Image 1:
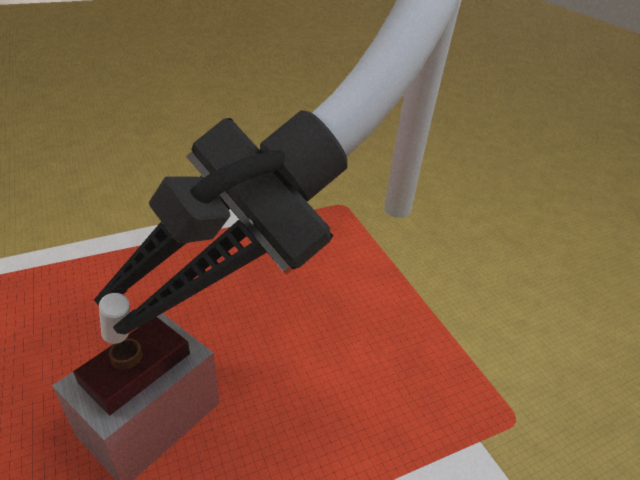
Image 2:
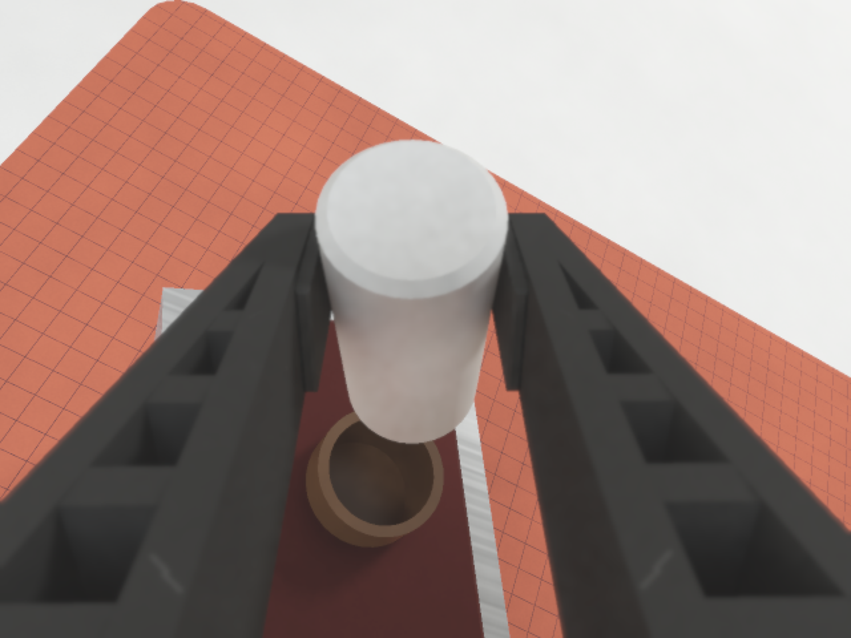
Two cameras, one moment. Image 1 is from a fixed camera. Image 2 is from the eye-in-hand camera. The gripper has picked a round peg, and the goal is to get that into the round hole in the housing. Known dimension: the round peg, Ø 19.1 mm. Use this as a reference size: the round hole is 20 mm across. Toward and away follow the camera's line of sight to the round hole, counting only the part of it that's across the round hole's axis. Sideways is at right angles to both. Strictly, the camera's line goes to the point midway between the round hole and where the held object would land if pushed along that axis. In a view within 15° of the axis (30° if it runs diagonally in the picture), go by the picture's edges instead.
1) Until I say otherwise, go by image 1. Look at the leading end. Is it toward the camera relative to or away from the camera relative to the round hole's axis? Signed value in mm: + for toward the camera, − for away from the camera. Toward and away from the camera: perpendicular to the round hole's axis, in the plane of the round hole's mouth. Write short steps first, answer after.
Image 1: leading end at [115, 332], round hole at [124, 350]
Image 2: leading end at [412, 384], round hole at [382, 469]
Let g be the gap along the axis, d the offset away from image 1's camera, and s the offset to the right in image 1
s ≈ -2.9 mm
In image 1 it looks 14.7 mm out along the axis: 0.66 g + 0.75 d = 14.7
In image 2 it looks -6.7 mm across the axis (down is positive): 0.86 d + 0.5 s = -6.7
Solving: g = 29.2 mm, d = -6.1 mm
So: +6.1
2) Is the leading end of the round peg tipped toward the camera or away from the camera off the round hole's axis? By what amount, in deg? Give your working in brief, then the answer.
Leading end at [115, 332]
30 mm back along its center line: [114, 314]
If it were straight, that would be at [106, 304]
The difference has a component of 9.9 px toward the camera
At about 0.99 px/mm, that's 9.9 / 0.99 = 10.0 mm
Its tail end leans asin(10.0 / 30) = 19° that way, so its leading end points away from the camera
So: Away, 19°
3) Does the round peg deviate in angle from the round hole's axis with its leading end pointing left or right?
Left
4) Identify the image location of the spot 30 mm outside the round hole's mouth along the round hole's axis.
[117, 324]
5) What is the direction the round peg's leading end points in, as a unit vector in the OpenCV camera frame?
[-0.30, 0.56, 0.77]
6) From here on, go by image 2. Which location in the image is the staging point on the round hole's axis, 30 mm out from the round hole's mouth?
[446, 414]
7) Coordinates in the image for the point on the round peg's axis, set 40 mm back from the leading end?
[411, 236]
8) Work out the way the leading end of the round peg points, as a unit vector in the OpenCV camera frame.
[-0.01, 0.46, 0.89]
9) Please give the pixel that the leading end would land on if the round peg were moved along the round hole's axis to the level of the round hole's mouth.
[356, 443]
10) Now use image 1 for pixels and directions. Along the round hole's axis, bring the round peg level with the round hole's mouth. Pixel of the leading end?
[122, 357]
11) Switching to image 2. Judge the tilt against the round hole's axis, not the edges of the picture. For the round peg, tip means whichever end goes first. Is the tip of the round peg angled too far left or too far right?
Too far right
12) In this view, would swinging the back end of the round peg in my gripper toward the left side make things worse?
Yes
